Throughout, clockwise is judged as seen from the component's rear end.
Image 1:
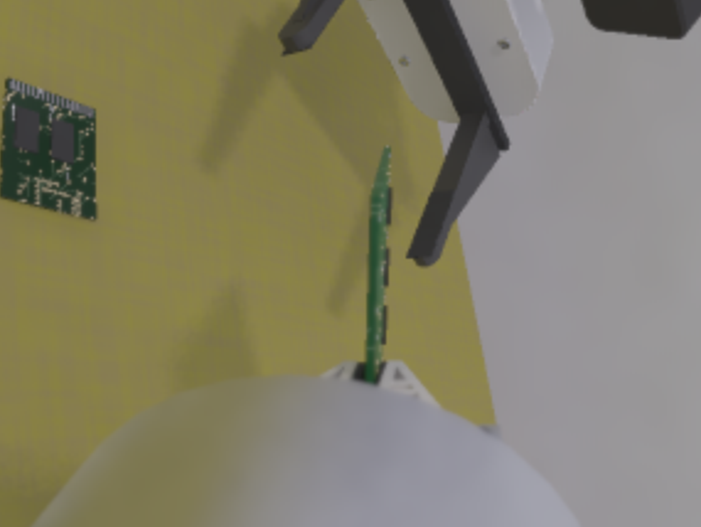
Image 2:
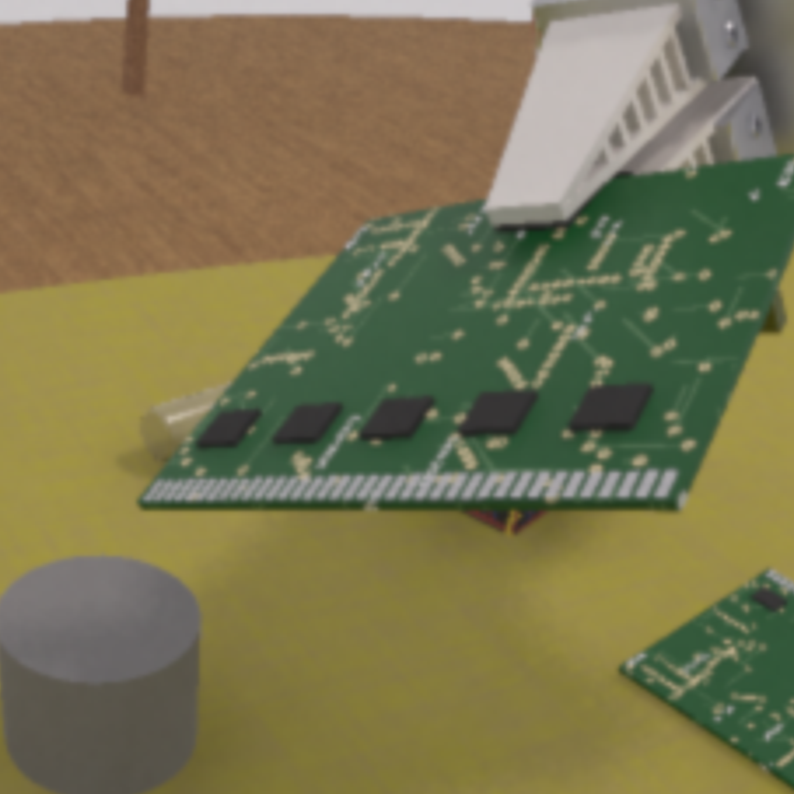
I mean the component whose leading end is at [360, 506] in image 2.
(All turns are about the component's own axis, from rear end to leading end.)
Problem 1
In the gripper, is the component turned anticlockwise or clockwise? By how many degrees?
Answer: 4 degrees clockwise
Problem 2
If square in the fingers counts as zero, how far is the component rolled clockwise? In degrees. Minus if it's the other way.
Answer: +4
